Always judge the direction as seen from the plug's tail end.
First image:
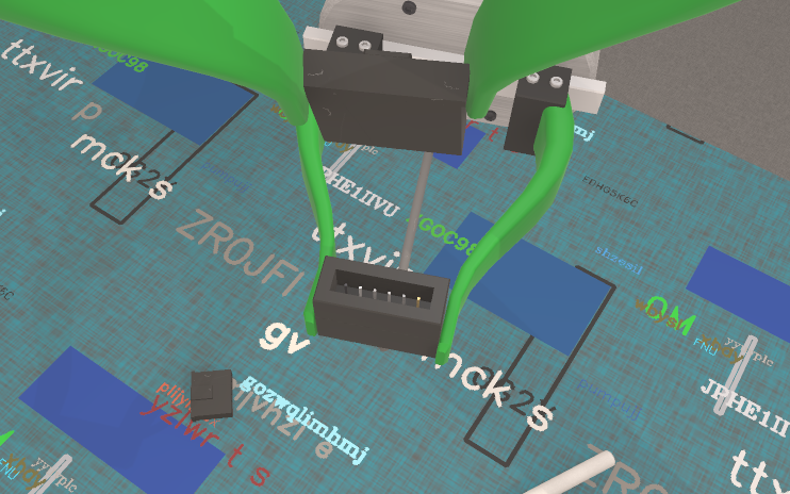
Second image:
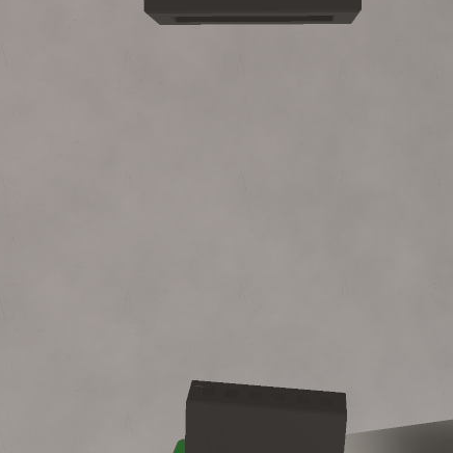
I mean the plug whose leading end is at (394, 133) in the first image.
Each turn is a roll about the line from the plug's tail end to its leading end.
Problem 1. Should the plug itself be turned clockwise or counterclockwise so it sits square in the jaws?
Counterclockwise
